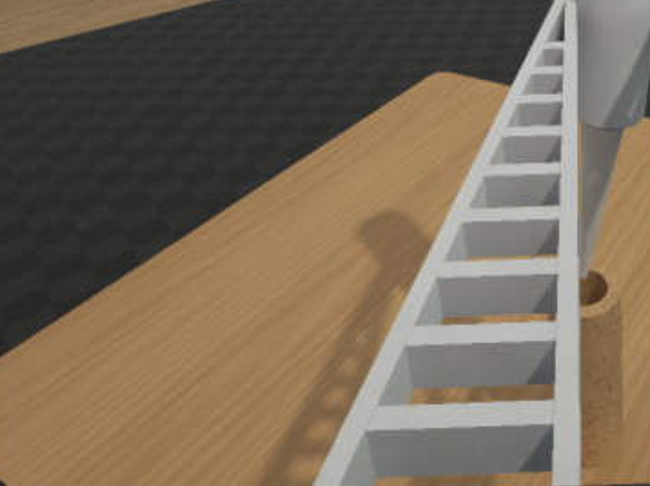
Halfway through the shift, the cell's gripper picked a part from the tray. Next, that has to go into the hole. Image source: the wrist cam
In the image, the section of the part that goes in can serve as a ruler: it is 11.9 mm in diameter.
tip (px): (582, 275)
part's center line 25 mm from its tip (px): (592, 198)
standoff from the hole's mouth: 2 mm
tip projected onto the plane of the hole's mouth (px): (583, 281)

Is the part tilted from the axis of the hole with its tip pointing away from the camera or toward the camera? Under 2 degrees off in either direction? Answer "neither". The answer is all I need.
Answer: neither

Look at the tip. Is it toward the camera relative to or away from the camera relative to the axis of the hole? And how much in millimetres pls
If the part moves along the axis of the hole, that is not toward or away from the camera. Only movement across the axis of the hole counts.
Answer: 2 mm away
